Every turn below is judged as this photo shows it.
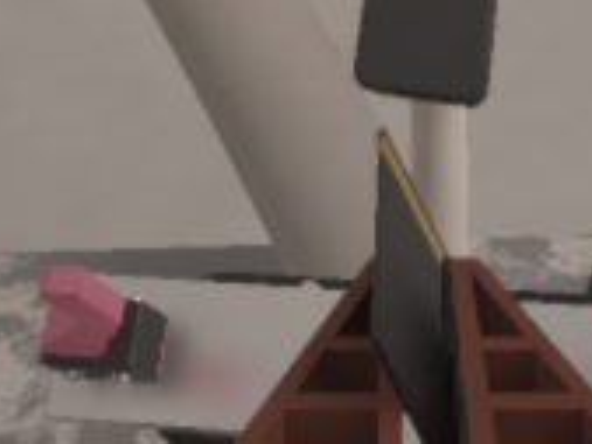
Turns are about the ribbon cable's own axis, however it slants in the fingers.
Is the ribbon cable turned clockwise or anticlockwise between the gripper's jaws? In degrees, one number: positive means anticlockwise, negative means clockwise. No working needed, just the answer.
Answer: +28
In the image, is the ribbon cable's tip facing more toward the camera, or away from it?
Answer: Away
